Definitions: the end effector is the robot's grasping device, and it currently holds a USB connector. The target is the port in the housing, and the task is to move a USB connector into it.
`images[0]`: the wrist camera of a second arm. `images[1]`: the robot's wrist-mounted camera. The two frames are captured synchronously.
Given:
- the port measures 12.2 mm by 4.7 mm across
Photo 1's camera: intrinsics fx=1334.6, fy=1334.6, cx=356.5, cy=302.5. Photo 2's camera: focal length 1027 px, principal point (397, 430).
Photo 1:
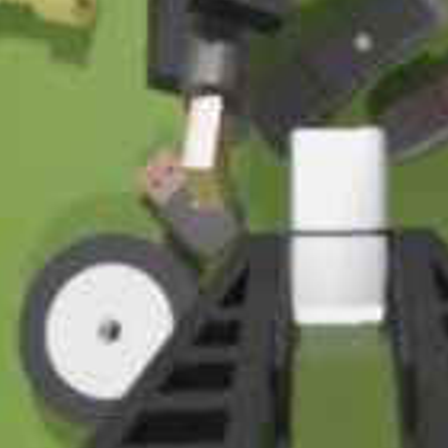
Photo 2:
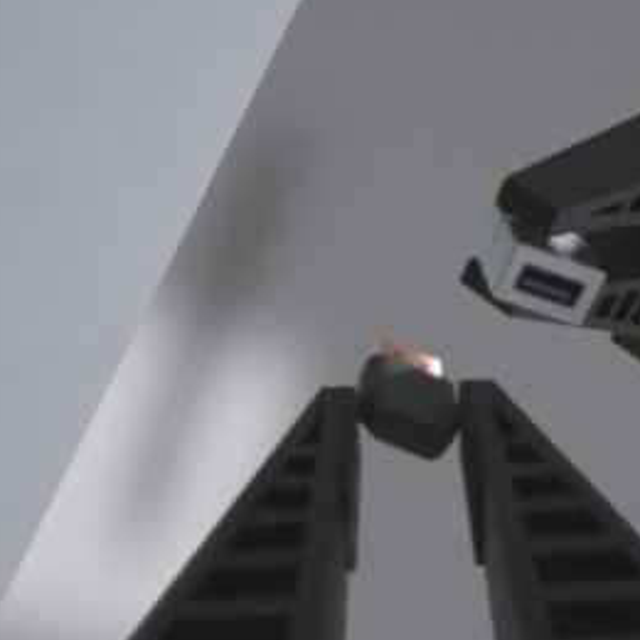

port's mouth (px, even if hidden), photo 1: (340, 160)
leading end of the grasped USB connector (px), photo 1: (203, 189)
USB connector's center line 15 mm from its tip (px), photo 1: (216, 101)
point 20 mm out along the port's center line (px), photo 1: (339, 21)
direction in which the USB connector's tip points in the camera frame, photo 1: [-0.08, 0.90, -0.42]
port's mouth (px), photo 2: (549, 286)
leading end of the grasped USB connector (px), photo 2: (405, 358)
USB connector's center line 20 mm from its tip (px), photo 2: (407, 403)
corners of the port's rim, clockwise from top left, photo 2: (525, 265), (584, 285), (572, 307), (514, 287)
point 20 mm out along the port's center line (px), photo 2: (574, 336)
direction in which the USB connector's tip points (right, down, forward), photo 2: [-0.01, -0.44, 0.90]
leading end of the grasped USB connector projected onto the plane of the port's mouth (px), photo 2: (402, 344)
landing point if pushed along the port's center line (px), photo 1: (202, 225)
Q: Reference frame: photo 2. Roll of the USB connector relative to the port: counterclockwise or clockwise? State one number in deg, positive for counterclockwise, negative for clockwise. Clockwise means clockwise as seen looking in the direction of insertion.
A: -2.6
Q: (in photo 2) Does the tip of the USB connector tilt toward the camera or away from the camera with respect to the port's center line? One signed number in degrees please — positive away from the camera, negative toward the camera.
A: 8.2
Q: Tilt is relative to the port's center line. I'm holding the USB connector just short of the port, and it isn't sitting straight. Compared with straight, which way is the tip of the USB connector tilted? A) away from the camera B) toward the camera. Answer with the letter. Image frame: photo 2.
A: A
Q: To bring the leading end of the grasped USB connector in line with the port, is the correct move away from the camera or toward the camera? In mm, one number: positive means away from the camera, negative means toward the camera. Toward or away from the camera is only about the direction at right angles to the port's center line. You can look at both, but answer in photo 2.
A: -1.4
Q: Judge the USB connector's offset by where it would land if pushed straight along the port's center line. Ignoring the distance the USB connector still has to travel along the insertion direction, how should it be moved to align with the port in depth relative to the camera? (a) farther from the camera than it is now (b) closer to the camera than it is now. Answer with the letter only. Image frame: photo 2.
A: b
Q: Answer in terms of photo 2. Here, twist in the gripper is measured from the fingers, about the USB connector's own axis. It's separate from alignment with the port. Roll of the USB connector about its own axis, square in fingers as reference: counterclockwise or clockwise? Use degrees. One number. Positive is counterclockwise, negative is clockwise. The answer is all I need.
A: -27.1
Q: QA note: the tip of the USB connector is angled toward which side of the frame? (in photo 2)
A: Right
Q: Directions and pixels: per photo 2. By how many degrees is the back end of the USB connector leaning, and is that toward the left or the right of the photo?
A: 2.0°, toward the left.
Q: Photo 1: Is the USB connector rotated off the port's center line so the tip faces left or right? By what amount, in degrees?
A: 5.5° left
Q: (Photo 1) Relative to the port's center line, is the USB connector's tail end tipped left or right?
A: right
